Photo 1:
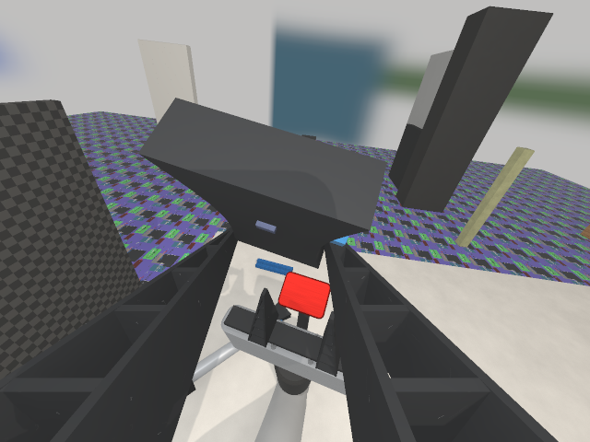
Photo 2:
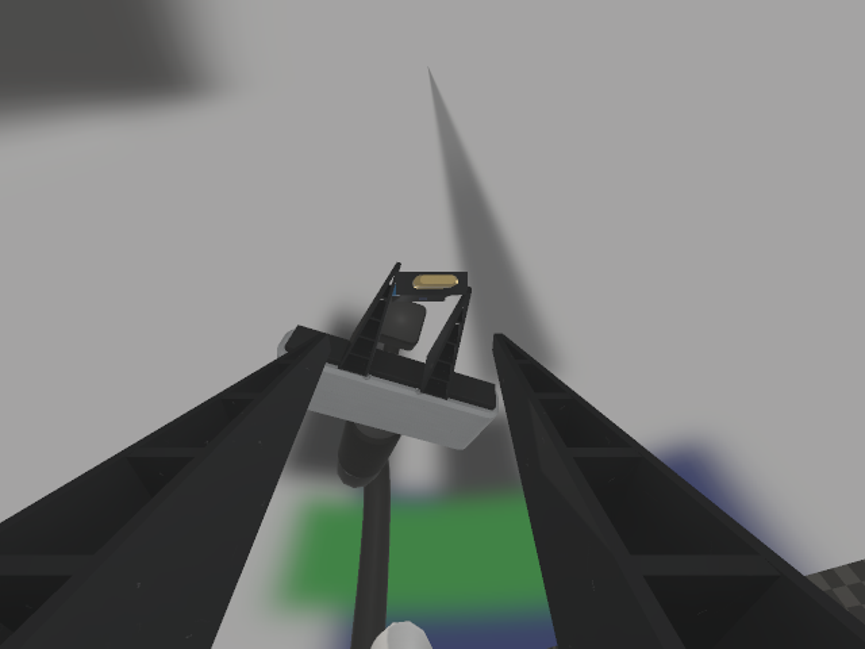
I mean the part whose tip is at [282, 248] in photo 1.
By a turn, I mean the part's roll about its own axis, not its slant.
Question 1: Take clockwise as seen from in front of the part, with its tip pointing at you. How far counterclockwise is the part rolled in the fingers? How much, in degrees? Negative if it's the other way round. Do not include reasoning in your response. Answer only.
+19
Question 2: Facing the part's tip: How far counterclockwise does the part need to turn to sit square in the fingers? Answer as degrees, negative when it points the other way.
-19
